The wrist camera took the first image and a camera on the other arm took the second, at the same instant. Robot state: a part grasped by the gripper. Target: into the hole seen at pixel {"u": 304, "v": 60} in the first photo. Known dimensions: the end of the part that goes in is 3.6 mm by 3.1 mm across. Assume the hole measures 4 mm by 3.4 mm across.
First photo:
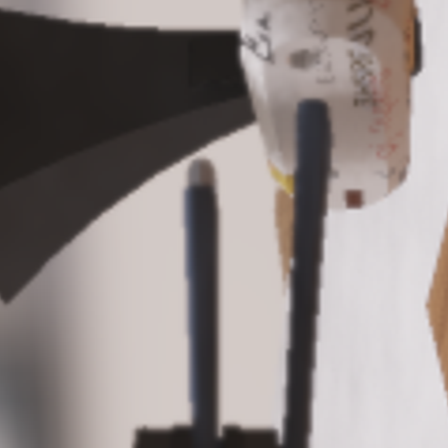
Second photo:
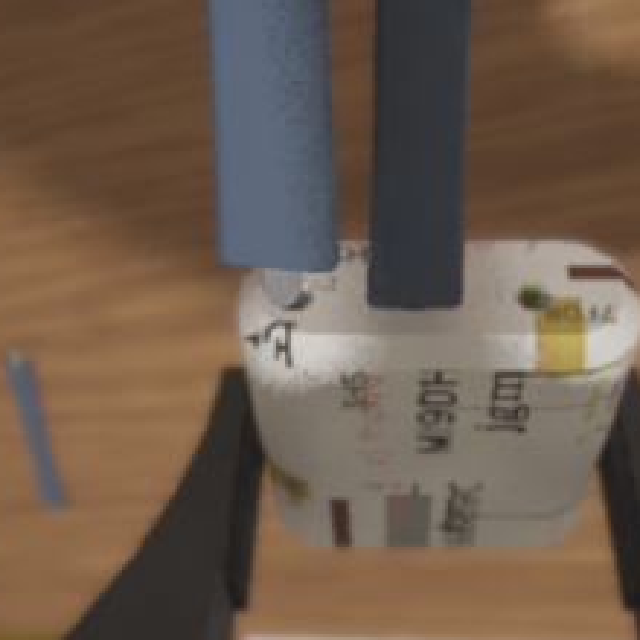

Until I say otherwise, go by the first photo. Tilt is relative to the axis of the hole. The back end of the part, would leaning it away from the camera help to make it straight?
No
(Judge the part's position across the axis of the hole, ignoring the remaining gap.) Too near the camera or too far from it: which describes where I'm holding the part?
Too far from it.
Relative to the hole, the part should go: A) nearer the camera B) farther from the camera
A
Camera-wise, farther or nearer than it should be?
Farther
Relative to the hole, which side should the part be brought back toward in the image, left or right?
Right
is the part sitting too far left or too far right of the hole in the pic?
too far left
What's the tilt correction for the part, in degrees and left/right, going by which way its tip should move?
5° right
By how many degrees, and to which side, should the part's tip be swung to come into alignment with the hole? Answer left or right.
5 degrees, right
